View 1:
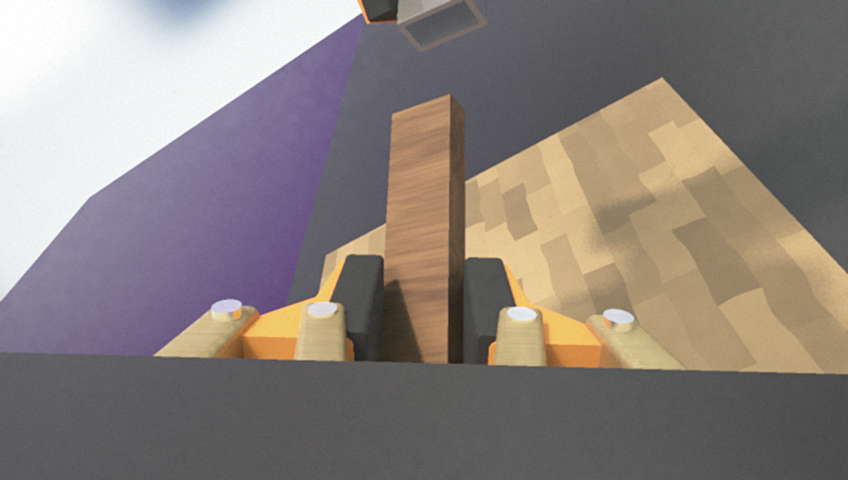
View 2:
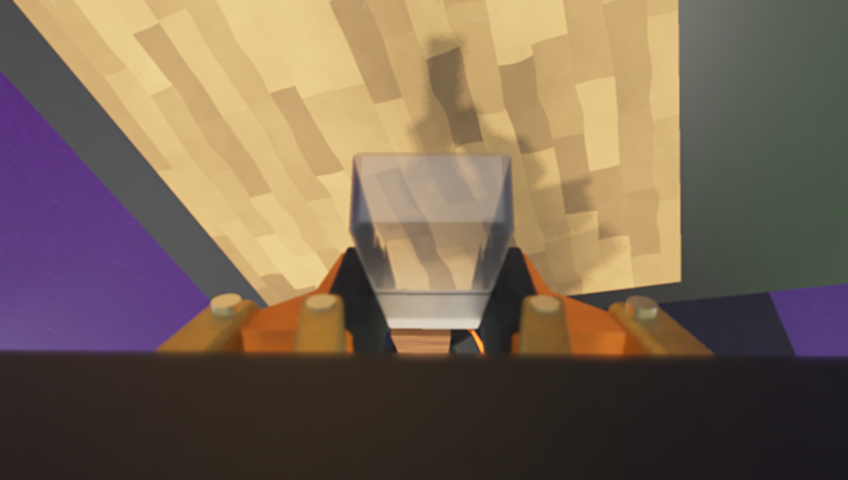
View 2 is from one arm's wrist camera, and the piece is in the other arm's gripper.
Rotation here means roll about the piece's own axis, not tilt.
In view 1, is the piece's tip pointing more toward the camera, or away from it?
Away
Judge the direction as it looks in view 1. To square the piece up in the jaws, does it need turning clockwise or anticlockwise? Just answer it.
Clockwise
